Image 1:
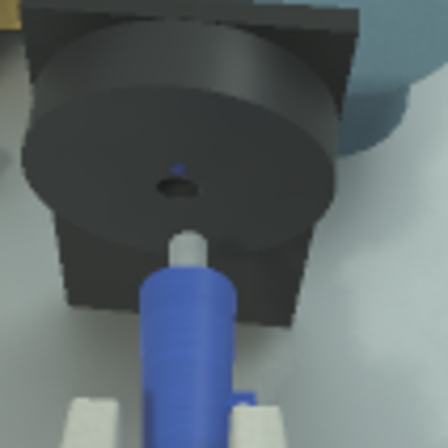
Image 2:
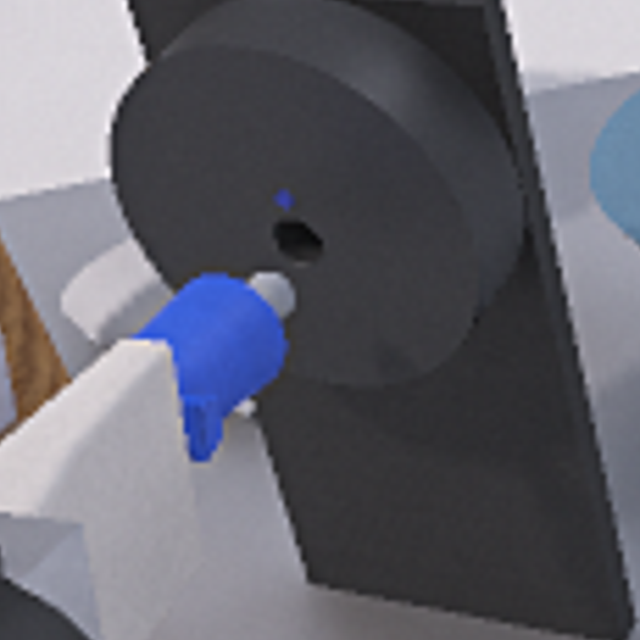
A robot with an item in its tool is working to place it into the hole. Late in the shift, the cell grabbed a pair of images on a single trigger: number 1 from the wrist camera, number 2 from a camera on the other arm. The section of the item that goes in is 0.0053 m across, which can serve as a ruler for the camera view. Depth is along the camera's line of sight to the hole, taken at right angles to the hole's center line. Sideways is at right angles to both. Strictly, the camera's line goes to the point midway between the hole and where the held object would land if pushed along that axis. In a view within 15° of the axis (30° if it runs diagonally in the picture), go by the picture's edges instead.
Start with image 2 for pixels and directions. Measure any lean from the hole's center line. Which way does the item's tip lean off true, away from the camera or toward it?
Away
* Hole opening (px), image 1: (178, 190)
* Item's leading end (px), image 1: (188, 244)
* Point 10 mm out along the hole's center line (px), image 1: (171, 250)
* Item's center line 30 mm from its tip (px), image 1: (185, 432)
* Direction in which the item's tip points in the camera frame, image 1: [0.05, -0.67, 0.74]
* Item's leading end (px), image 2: (272, 293)
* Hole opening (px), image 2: (298, 243)
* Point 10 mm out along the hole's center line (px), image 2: (250, 299)
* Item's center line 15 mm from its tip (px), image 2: (199, 359)
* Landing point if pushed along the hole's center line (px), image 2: (315, 242)
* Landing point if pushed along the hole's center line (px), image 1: (194, 189)
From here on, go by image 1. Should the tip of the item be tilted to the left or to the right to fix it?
The tip should be tilted to the right.
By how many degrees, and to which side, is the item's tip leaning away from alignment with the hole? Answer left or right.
4 degrees, left
